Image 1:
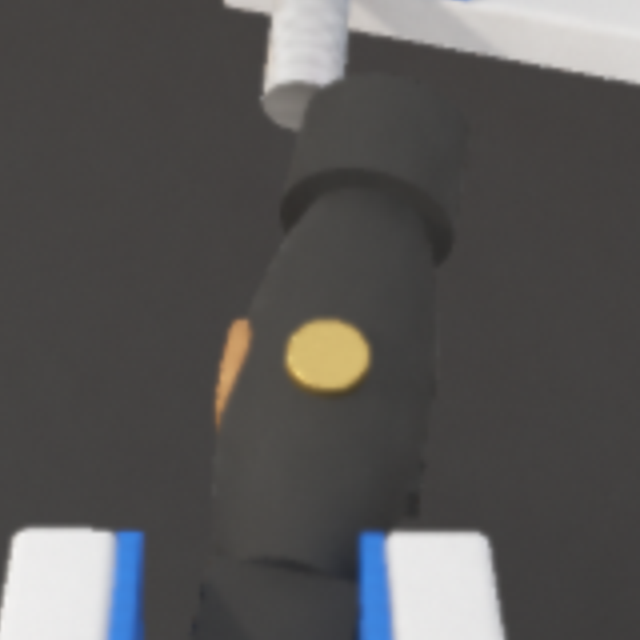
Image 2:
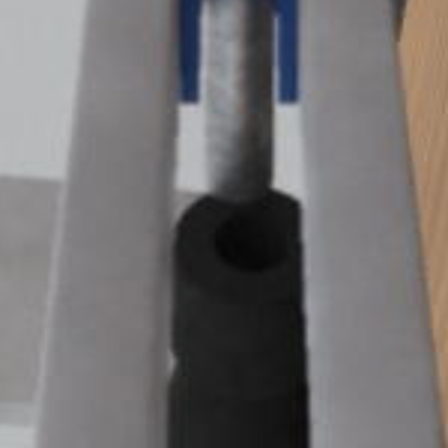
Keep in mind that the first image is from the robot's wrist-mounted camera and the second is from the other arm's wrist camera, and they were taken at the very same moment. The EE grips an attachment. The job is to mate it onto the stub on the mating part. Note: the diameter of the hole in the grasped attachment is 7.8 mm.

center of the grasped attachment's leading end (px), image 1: [387, 129]
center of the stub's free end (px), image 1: [301, 105]
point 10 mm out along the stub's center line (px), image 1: [293, 189]
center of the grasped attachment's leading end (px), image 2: [251, 241]
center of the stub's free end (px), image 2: [238, 178]
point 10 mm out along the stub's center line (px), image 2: [238, 260]
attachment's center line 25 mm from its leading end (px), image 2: [240, 426]
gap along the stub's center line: 1.1 mm
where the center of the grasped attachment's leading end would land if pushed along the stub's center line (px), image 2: [251, 232]
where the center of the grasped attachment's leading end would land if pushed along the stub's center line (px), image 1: [388, 120]

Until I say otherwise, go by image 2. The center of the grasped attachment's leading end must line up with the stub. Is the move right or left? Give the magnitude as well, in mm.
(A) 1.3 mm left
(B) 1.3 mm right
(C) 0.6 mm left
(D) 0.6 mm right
A

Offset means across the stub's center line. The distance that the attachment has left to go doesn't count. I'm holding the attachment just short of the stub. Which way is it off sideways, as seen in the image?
Right.

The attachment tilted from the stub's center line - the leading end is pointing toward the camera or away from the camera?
toward

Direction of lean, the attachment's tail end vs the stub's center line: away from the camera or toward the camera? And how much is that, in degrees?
away, 6°

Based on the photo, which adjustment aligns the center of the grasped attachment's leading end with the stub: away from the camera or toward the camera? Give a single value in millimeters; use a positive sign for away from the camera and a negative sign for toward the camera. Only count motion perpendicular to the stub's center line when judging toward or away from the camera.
8.3

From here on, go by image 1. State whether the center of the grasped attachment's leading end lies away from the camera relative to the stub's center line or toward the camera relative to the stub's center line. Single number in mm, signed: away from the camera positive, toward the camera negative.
1.1
